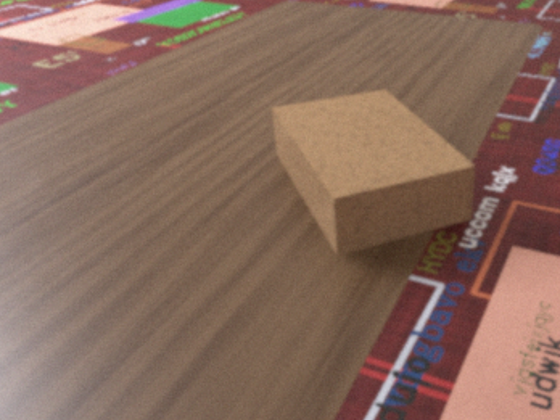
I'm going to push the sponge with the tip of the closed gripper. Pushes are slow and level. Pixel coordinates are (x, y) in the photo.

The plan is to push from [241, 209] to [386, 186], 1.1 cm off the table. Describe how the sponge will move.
It slides, and turns counterclockwise by about 35° (seen from above).
